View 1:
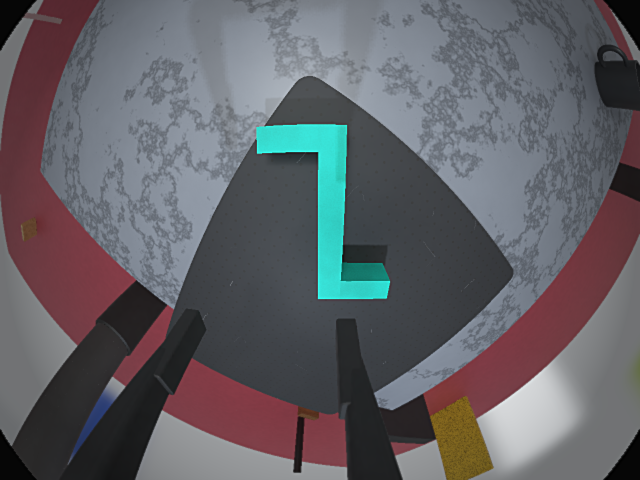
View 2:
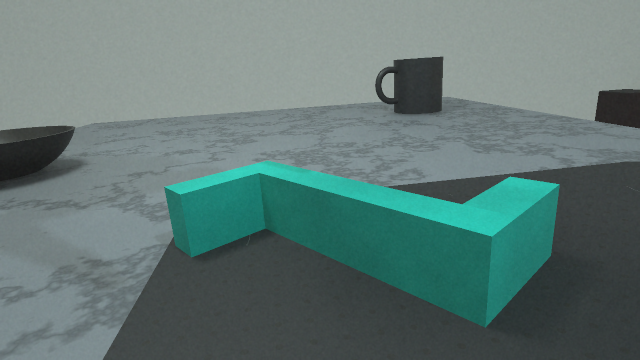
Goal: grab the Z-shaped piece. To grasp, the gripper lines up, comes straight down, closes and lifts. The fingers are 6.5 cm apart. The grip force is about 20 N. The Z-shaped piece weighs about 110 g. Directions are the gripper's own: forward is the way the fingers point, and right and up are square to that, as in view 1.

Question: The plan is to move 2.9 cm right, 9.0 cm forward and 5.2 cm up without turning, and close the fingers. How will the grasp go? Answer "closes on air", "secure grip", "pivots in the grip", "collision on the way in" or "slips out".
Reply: secure grip
